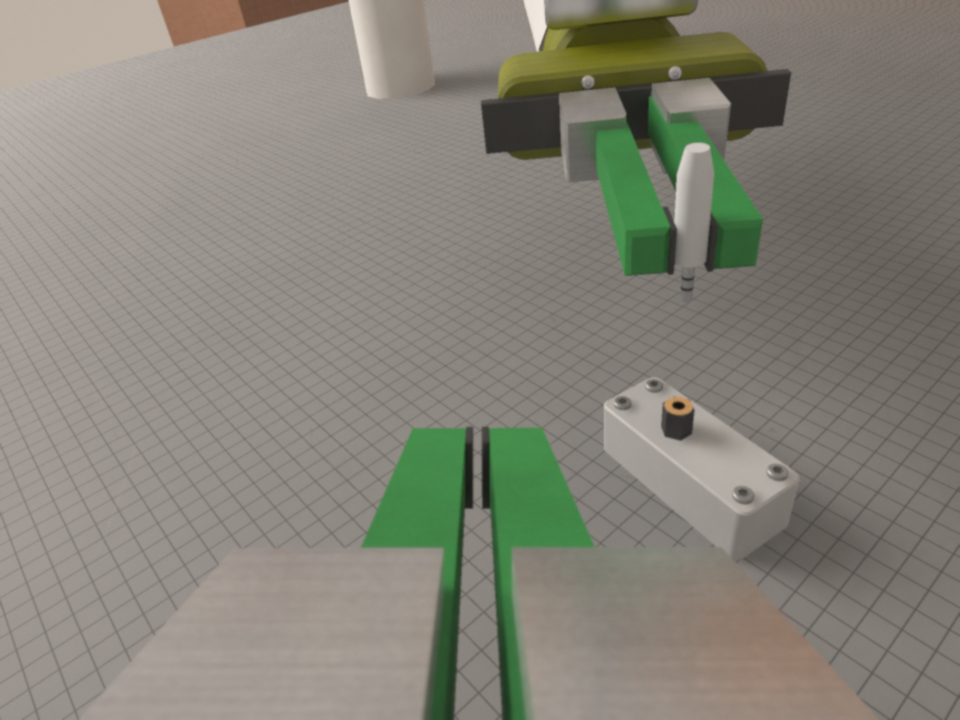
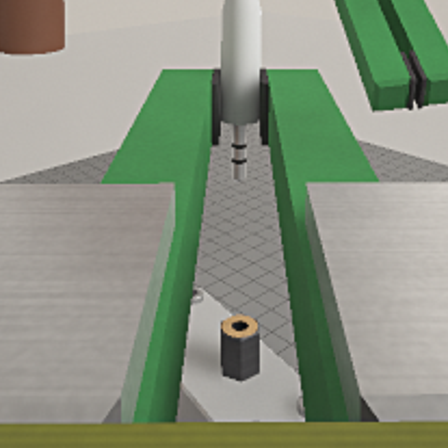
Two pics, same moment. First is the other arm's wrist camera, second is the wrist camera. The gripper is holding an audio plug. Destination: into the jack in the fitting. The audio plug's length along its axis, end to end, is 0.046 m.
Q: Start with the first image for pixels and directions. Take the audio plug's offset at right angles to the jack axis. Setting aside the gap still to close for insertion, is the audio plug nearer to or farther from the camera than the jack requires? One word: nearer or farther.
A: farther
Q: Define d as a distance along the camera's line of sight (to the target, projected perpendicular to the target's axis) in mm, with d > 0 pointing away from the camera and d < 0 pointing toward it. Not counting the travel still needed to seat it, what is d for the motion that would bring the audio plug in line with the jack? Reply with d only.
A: -3
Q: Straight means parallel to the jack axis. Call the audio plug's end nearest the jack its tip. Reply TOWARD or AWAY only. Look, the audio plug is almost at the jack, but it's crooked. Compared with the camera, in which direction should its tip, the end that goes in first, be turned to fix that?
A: TOWARD
